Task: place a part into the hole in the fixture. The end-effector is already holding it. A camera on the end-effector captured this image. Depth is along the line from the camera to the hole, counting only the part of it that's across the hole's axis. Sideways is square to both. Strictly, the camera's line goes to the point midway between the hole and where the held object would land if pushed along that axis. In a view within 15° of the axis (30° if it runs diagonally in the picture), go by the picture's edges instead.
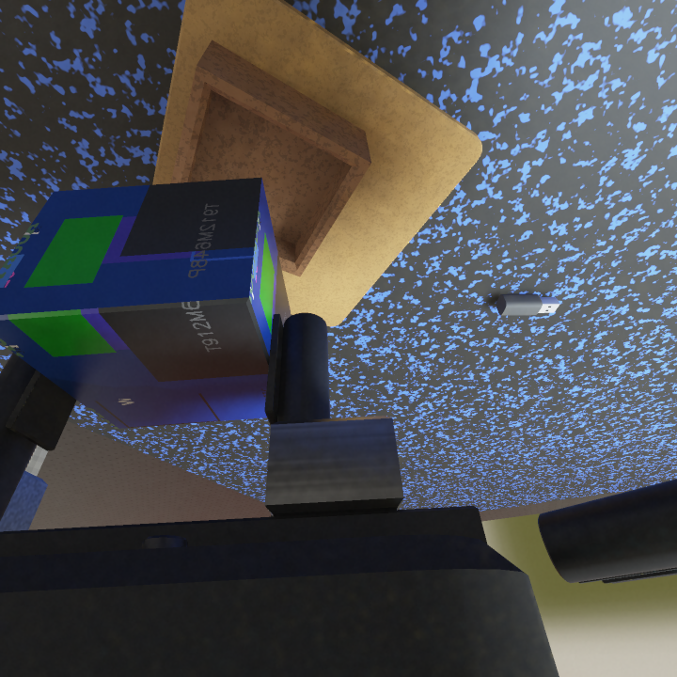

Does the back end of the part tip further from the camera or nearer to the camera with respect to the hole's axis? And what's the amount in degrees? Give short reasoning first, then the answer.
Leading end at x=194, y=261
30 mm back along its center line: x=173, y=348
If it were straight, that would be at x=168, y=345
The difference has a component of 2.0 px further from the camera
At about 2.46 px/mm, that's 2.0 / 2.46 = 0.8 mm
Its back end leans asin(0.8 / 30) = 2° that way, so its leading end points nearer to the camera
=> 2° further

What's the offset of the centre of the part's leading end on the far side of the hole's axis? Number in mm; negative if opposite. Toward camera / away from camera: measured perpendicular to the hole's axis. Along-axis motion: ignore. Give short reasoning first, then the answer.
Leading end at x=194, y=261, hole at x=260, y=195
Gap along the axis ≈ 45.8 mm
Pushed straight in, it lands at x=220, y=177
Its miss has a component of 4.0 px nearer to the camera
Scale that way ≈ 2.45 px/mm
Offset = 4.0 / 2.45 = 1.6 mm
=> -1.6

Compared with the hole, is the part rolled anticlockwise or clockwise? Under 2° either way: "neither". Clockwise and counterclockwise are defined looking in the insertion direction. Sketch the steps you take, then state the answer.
Across its leading end, its midline runs from x=112, y=266 to x=276, y=255
Matched to the hole, that would run from x=100, y=230 to x=272, y=286
So it's rolled about 31° anticlockwise
=> Anticlockwise

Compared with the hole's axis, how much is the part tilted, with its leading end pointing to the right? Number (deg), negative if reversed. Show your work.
Leading end at x=194, y=261
30 mm back along its center line: x=173, y=348
If it were straight, that would be at x=168, y=345
The difference has a component of 5.0 px to the right
At about 4.68 px/mm, that's 5.0 / 4.68 = 1.1 mm
Its back end leans asin(1.1 / 30) = 2° that way, so its leading end points to the left
=> -2

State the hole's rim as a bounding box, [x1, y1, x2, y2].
[177, 92, 352, 265]

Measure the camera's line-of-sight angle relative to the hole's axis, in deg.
31

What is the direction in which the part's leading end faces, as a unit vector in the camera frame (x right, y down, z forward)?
[-0.06, -0.81, 0.59]

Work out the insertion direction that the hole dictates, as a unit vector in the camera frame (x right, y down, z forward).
[-0.04, -0.78, 0.62]

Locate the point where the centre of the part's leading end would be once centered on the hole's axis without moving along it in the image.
x=246, y=279

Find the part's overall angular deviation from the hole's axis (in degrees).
3
